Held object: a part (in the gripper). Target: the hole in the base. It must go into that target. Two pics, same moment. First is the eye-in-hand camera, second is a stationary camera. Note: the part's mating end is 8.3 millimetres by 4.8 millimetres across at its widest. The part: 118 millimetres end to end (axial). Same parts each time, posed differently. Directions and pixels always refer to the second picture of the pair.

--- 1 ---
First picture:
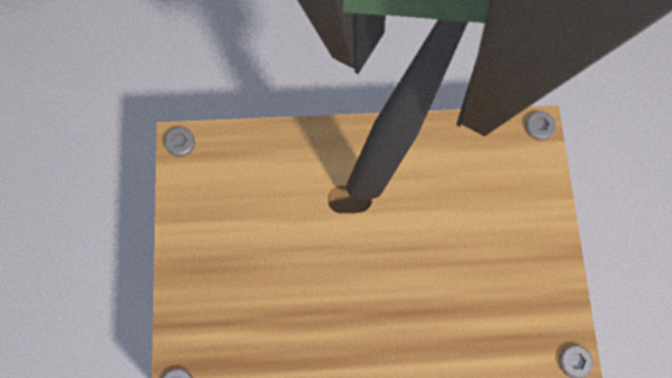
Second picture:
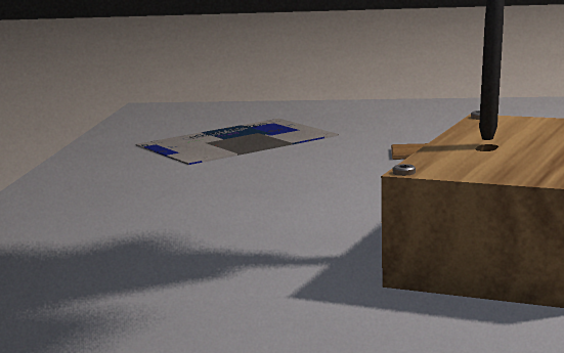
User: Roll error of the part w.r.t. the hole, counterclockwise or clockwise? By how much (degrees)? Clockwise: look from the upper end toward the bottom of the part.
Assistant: Clockwise, 4 deg
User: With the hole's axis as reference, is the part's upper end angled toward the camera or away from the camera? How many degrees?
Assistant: Away, 6 deg
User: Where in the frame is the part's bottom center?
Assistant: [487, 139]
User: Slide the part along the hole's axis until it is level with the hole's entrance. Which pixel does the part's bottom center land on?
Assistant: [487, 146]
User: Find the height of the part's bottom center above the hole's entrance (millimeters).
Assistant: 2.3 mm

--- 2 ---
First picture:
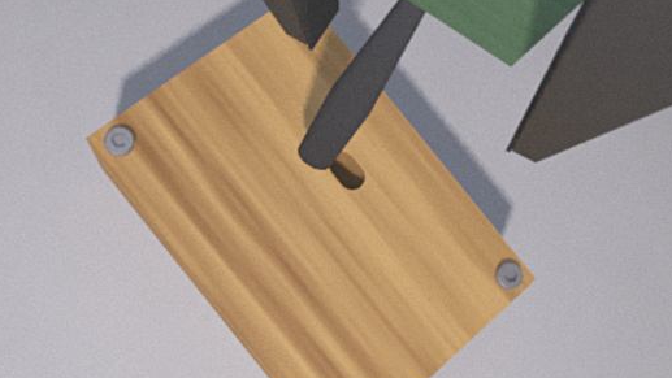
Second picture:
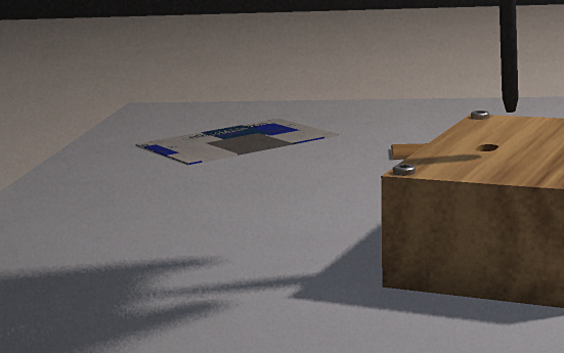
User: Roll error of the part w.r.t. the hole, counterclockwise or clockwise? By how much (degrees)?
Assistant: Counterclockwise, 19 deg
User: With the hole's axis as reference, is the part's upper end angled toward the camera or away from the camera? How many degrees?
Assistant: Toward, 1 deg
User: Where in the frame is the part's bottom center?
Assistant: [510, 110]
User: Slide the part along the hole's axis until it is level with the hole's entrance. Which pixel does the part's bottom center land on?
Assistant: [509, 153]
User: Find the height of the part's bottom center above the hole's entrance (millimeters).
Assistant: 14.0 mm

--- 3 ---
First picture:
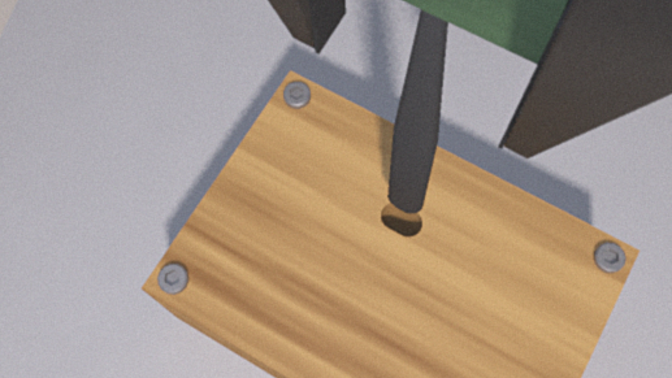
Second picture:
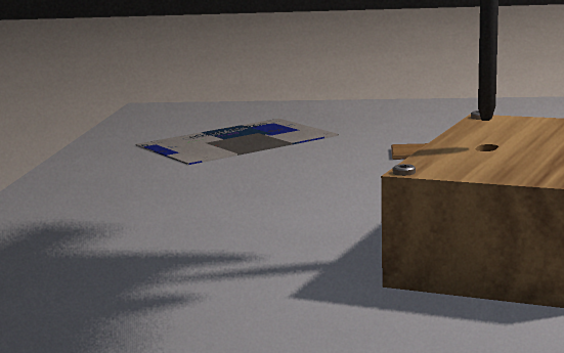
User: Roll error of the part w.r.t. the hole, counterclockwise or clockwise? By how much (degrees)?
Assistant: 0 deg
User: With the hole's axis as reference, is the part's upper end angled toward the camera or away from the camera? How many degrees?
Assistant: 0 deg
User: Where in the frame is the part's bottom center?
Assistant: [486, 119]
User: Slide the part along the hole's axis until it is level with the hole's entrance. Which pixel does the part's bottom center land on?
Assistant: [486, 147]
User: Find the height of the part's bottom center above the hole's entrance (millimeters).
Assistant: 9.5 mm

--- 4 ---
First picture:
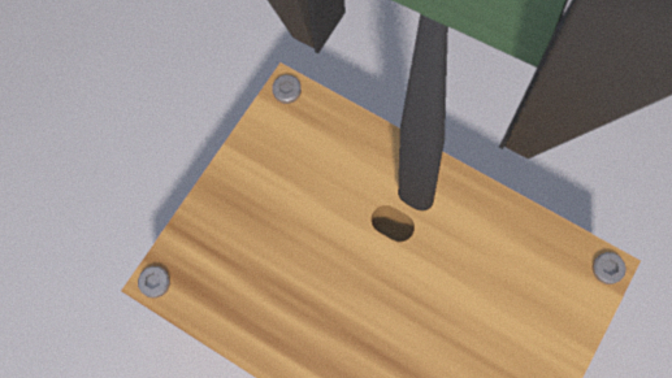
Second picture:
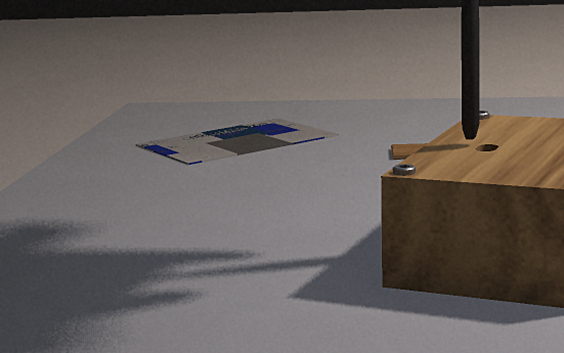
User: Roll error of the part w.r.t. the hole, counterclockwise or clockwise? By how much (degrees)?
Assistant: Counterclockwise, 1 deg
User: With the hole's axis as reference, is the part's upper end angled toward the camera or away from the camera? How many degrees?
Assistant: Toward, 2 deg
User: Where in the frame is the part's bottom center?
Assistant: [470, 137]
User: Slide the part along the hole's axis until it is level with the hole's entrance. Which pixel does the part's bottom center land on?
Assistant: [470, 145]
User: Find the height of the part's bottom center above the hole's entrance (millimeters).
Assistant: 2.6 mm

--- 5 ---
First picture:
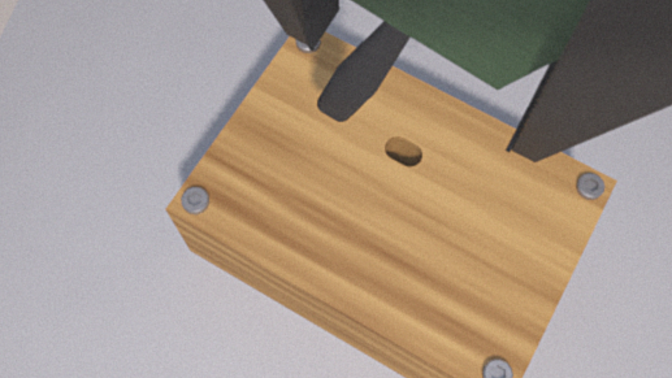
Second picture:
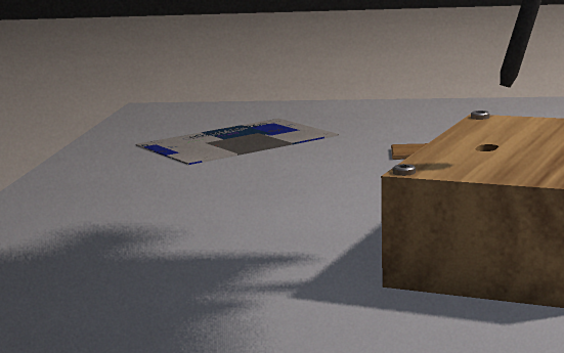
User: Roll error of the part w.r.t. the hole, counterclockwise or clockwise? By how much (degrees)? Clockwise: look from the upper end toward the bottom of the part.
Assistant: Counterclockwise, 2 deg
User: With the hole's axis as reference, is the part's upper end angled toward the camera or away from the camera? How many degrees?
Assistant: Away, 12 deg
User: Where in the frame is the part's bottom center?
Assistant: [504, 86]
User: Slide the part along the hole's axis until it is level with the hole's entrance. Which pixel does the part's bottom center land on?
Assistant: [502, 160]
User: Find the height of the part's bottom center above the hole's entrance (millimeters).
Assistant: 23.5 mm

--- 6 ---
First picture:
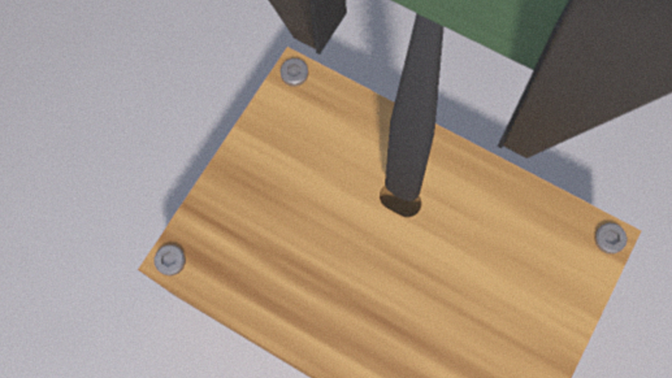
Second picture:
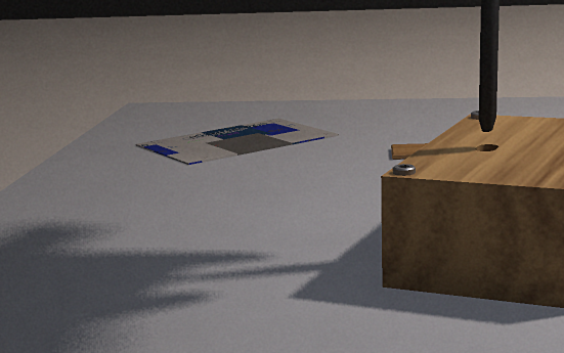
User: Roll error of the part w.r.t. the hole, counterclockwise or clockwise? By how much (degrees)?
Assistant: 0 deg
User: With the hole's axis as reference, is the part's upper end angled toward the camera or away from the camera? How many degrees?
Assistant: 0 deg
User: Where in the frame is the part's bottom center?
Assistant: [487, 130]
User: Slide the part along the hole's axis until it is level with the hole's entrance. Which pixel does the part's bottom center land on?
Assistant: [486, 147]
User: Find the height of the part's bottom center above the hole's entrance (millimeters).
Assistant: 5.9 mm
